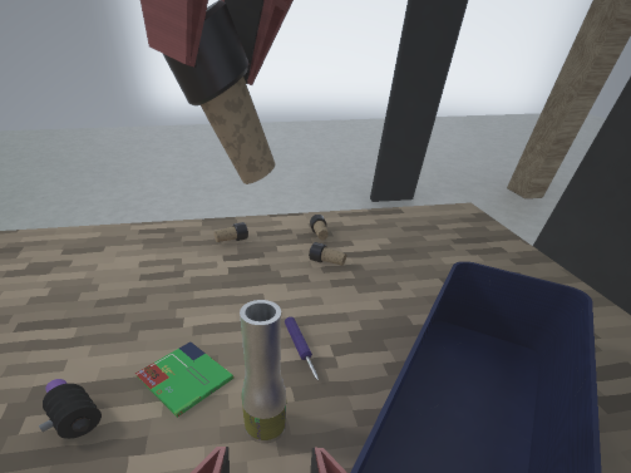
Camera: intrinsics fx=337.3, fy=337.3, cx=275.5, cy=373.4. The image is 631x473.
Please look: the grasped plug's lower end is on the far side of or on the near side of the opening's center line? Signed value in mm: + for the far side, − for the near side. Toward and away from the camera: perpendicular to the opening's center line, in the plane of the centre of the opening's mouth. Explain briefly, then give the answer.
Tip at (258, 172), opening at (260, 311)
Gap along the axis ≈ 60.4 mm
Pushed straight in, it lands at (263, 318)
Its miss has a component of 6.8 px to the near side
Scale that way ≈ 1.3 px/mm
Offset = 6.8 / 1.3 = 5.2 mm
So: -5.2

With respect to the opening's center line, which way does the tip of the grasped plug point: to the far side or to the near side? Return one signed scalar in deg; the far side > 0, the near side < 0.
5

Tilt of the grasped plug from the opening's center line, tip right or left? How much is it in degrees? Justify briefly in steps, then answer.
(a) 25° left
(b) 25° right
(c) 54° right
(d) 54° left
Tip at (258, 172)
30 mm back along its center line: (208, 62)
If it were straight, that would be at (254, 47)
The difference has a component of 46.8 px left
At about 3.75 px/mm, that's 46.8 / 3.75 = 12.5 mm
Its top leans asin(12.5 / 30) = 25° that way, so its tip points right
So: b

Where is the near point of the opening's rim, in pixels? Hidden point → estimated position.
(260, 321)

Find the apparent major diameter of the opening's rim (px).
31 px

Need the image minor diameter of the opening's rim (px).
19 px

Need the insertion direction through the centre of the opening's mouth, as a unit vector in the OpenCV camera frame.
[0.00, 0.68, 0.73]
